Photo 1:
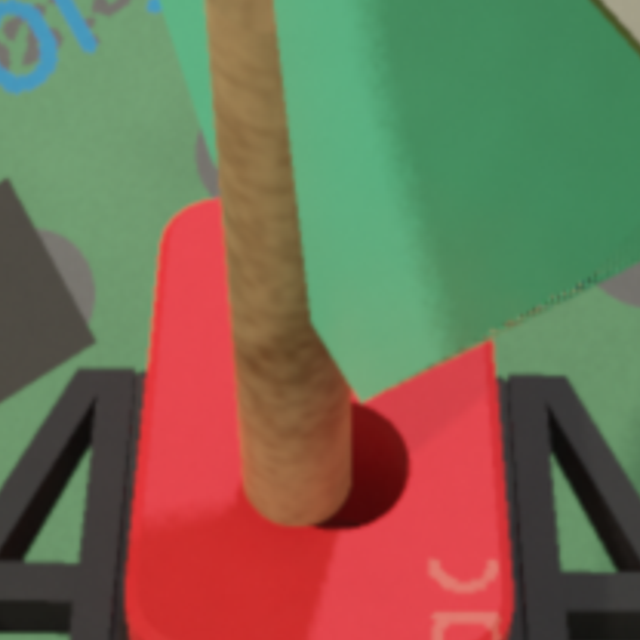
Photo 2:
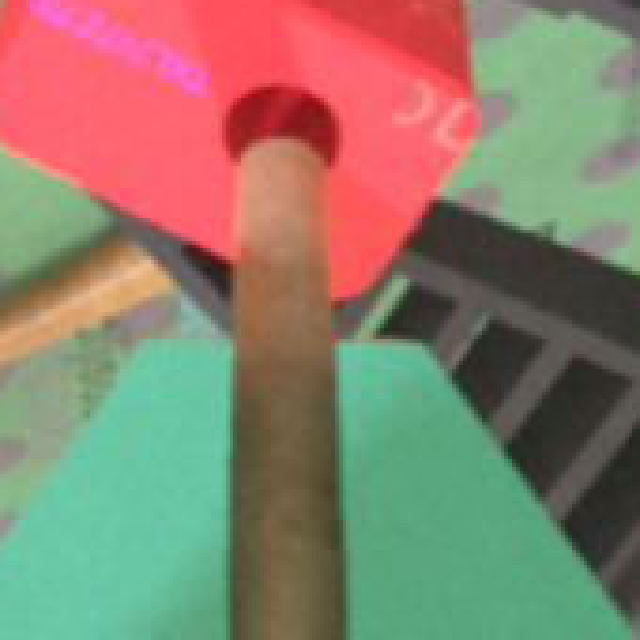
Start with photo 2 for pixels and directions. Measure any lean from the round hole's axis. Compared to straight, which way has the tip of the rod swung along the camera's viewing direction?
Toward the camera
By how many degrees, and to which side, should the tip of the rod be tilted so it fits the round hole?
2° to the right
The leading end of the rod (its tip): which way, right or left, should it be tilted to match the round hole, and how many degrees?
Right, 2°
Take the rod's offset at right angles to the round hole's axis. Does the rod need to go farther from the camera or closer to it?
Closer to the camera, by 2.4 mm.
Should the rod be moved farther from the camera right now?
No
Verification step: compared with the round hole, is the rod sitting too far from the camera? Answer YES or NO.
YES
